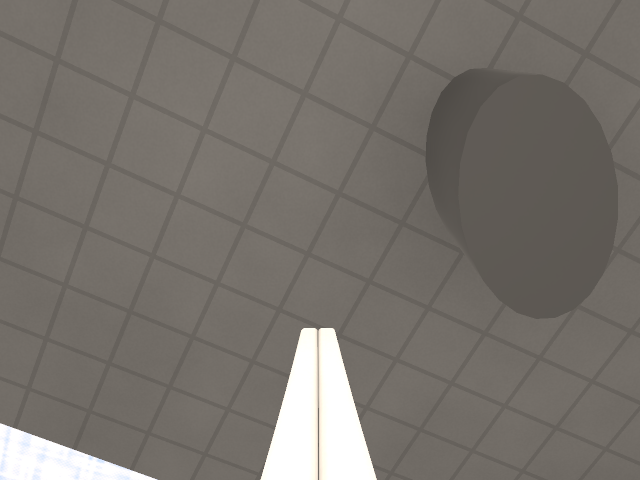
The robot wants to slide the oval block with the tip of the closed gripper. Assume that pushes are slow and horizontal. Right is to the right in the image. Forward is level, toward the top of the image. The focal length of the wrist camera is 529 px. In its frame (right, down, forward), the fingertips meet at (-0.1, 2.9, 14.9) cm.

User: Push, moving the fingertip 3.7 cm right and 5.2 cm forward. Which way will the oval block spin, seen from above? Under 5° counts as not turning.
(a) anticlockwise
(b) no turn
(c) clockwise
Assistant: c
